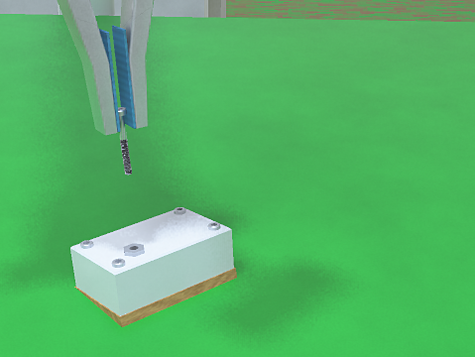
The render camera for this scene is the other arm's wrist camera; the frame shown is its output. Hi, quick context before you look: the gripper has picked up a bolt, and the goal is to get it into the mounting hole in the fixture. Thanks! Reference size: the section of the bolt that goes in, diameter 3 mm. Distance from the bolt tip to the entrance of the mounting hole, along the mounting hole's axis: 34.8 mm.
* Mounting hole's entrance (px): [133, 248]
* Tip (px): [128, 173]
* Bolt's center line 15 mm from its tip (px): [123, 138]
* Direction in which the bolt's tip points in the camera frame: [0.10, 0.89, 0.45]
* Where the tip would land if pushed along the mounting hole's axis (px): [137, 251]
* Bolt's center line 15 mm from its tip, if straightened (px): [124, 137]
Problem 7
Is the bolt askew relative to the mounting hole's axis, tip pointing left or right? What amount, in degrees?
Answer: 2° right
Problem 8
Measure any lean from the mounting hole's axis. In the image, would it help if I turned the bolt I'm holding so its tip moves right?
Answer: No
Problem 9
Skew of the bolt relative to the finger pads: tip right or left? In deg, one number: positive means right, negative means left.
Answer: 2
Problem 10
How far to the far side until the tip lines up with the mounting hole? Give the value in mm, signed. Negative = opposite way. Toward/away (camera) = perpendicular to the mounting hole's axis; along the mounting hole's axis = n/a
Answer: 3.8
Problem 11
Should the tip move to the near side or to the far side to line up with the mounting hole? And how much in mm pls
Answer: 3.8 mm to the far side
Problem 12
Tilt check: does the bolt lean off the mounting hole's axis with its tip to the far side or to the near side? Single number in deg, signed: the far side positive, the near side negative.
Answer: 1
